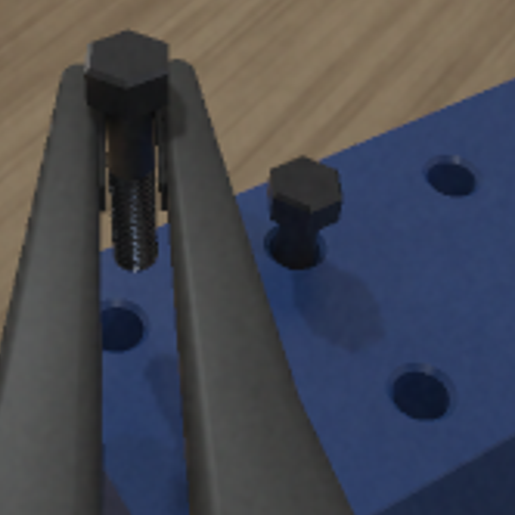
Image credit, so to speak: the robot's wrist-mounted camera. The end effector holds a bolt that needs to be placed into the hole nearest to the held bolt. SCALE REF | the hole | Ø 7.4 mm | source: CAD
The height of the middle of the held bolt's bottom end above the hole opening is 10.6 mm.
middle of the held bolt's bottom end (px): x=135, y=255
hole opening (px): x=116, y=325
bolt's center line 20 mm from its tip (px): x=130, y=140
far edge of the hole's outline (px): x=117, y=303
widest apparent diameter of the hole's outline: 55 px
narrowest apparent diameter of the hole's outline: 44 px
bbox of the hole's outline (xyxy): [89, 303, 143, 348]
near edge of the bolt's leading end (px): x=135, y=272
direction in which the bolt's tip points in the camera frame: [0.04, 0.76, 0.65]
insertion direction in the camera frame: [-0.01, 0.73, 0.68]
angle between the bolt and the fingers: 90°
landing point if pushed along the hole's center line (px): x=133, y=306
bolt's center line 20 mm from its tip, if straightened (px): x=138, y=146
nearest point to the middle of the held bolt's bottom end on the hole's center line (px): x=117, y=275

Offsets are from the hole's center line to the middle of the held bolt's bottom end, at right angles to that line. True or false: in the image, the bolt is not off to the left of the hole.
True

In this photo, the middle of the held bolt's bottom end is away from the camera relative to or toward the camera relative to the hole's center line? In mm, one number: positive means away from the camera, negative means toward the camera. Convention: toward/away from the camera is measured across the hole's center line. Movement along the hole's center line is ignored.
3

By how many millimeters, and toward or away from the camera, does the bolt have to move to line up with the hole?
3 mm toward the camera.

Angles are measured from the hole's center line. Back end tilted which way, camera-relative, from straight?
Away from the camera.

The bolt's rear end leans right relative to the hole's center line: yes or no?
no

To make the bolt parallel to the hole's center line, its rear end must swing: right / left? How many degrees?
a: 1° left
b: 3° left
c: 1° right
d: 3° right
d
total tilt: 4°
